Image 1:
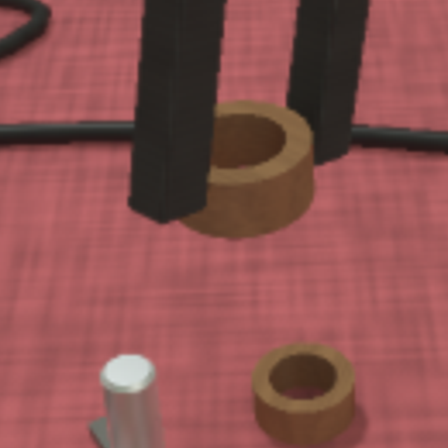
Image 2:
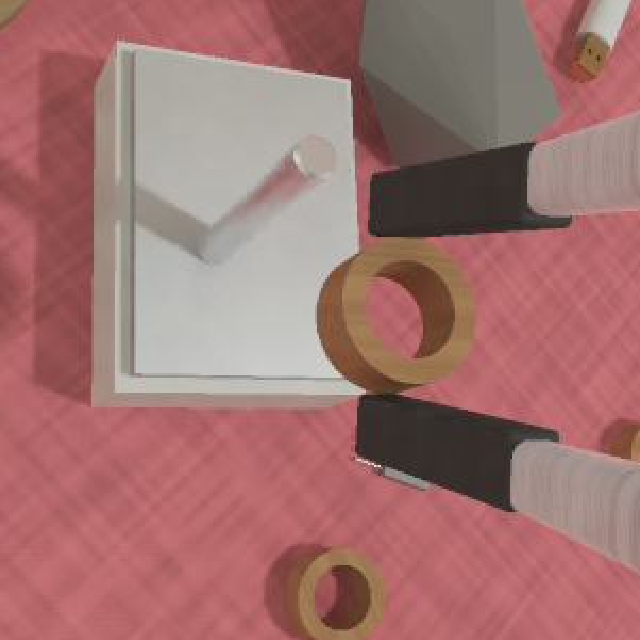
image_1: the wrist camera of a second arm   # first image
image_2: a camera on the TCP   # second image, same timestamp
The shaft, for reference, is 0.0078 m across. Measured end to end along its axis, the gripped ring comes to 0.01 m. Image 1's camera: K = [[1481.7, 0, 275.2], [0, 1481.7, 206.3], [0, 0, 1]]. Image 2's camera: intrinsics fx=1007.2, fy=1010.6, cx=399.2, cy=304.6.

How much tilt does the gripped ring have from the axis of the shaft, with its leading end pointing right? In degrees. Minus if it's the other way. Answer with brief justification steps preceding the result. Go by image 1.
Leading end at (241, 195)
10 mm back along its center line: (236, 139)
If it were straight, that would be at (237, 139)
The difference has a component of 0.9 px left
At about 6.91 px/mm, that's 0.9 / 6.91 = 0.1 mm
Its tail end leans asin(0.1 / 10) = 1° that way, so its leading end points right
Final answer: 1
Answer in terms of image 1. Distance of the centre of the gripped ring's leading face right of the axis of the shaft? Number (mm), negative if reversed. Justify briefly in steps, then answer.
Leading end at (241, 195), shaft at (127, 369)
Gap along the axis ≈ 10.4 mm
Pushed straight on, it lands at (245, 251)
Its miss has a component of 129.3 px right
Scale that way ≈ 6.87 px/mm
Offset = 129.3 / 6.87 = 18.8 mm
Final answer: 18.8
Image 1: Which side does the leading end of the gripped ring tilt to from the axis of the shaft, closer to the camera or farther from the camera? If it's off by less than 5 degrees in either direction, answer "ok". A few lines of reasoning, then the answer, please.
If it were straight, the gripped ring would be seen about 55° from end-on
It's seen about 55° from end-on
Its tail end leans 55 - 55 = 0°
Final answer: ok
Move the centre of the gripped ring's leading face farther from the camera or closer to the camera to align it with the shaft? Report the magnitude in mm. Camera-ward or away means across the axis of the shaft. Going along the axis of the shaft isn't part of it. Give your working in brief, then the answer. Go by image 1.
Image 1: leading end at (241, 195), shaft at (127, 369)
Image 2: leading end at (381, 323), shaft at (316, 156)
Let g be the gap along the axis, d the offset away from image 1's camera, and s the offset to the right in image 1
s ≈ 18.8 mm
In image 1 it looks 23.0 mm out along the axis: 0.75 g + 0.66 d - 0.04 s = 23.0
In image 2 it looks 25.2 mm across the axis (down is positive): 1.0 d + 0.06 s = 25.2
Solving: g = 10.5 mm, d = 24.1 mm
Final answer: 24.1 mm closer
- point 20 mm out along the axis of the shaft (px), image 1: (111, 256)
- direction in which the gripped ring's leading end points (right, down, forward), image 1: [0.06, 0.81, 0.59]
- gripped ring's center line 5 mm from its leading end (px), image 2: (396, 315)
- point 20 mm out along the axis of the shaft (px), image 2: (368, 109)
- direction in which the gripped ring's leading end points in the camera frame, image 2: [-0.46, 0.23, 0.86]
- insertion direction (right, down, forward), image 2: [-0.46, 0.22, 0.86]
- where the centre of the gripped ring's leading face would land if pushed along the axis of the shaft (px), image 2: (352, 336)
